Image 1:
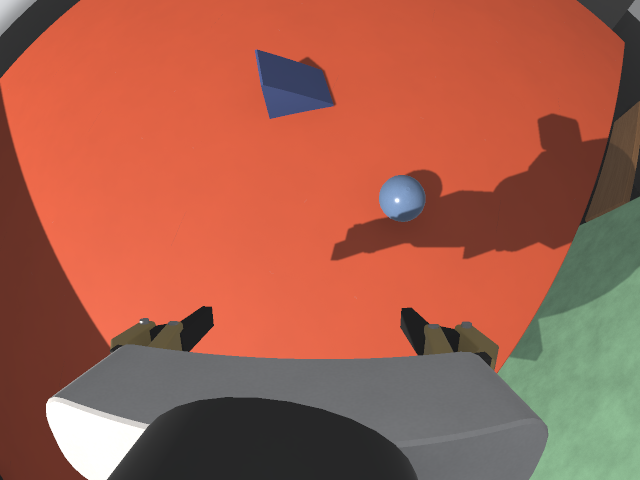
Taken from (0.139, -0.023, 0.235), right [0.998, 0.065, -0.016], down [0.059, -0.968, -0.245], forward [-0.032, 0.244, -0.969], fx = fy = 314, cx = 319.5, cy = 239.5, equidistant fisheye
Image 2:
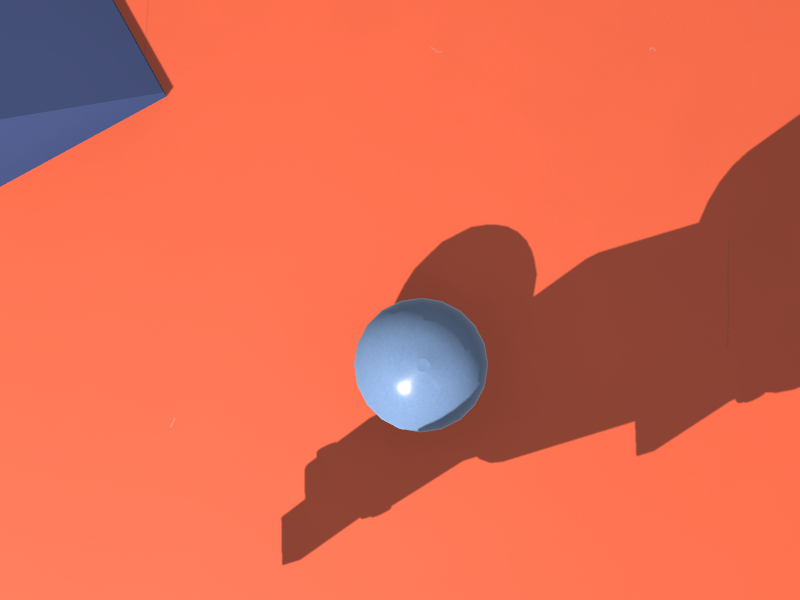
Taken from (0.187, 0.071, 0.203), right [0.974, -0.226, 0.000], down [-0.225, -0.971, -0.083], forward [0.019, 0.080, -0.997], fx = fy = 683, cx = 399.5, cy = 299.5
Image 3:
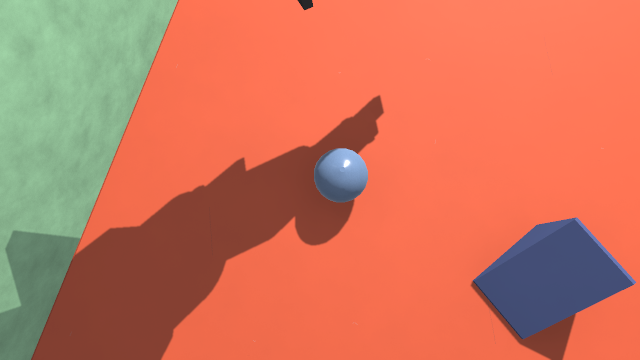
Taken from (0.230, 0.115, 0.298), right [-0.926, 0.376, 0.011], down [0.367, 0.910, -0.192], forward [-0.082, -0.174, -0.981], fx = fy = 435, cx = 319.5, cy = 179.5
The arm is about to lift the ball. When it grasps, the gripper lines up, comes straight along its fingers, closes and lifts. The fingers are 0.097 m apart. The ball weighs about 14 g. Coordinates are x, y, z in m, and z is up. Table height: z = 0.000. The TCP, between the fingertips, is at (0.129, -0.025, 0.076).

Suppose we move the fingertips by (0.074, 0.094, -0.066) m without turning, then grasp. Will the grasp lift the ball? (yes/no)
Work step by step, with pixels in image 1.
Open fingertips: (352, 199) and (468, 202)
Their height above the table: 0.011 m
Way in: clear.
The fingers overlap it by 0.025 m from their tips.
Width at the pads: 0.035 m
Once gripped, the pads press on it head-on.
Weight: about 14 g
Center of mass: (402, 198)
The pads can hold that.
Answer: yes

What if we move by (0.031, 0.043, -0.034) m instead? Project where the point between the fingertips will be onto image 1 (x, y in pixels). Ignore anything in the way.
(363, 254)
